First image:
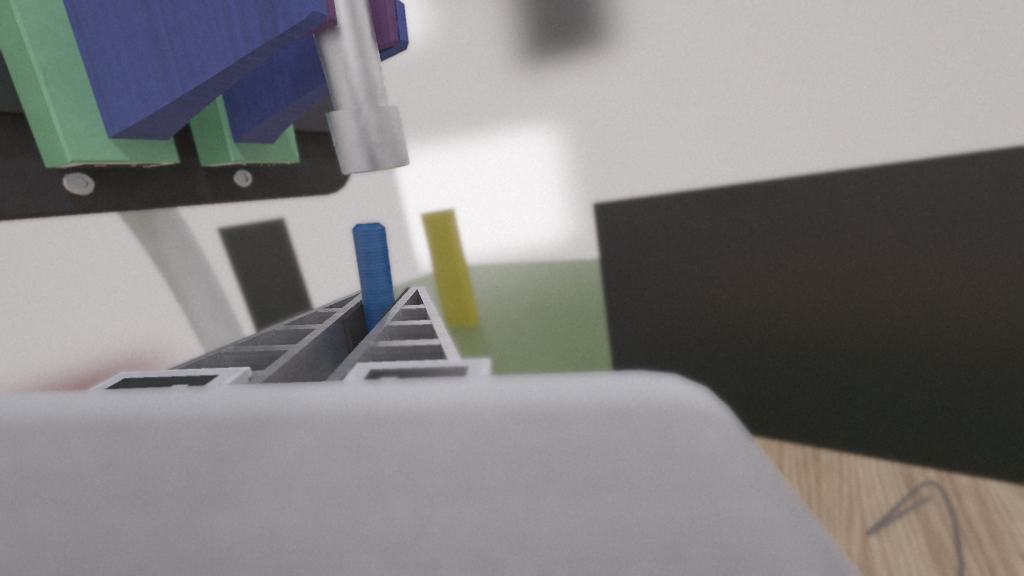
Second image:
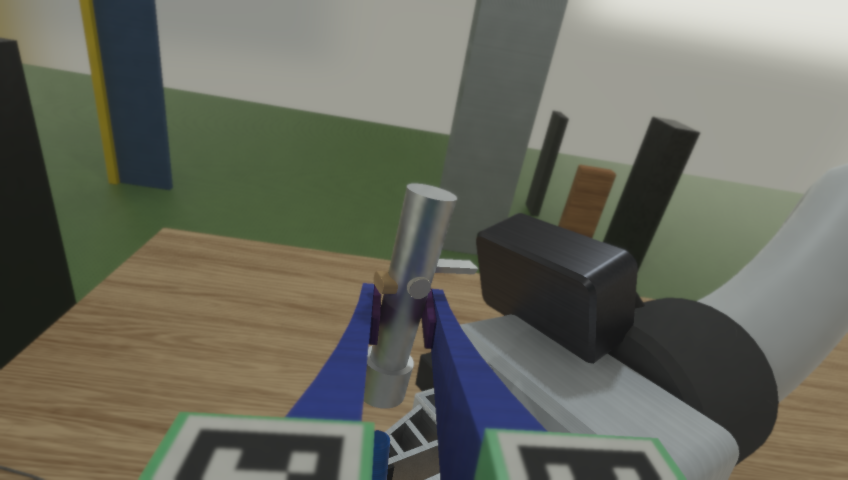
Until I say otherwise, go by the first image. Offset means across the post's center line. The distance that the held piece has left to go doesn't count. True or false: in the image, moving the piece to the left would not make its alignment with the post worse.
True
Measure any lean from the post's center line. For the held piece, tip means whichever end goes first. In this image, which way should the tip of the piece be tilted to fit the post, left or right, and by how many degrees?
Left, 7 degrees
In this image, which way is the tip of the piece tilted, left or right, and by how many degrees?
Right, 7 degrees
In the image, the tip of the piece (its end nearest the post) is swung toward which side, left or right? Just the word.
right
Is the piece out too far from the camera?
No
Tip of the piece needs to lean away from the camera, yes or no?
No
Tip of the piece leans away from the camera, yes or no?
Yes
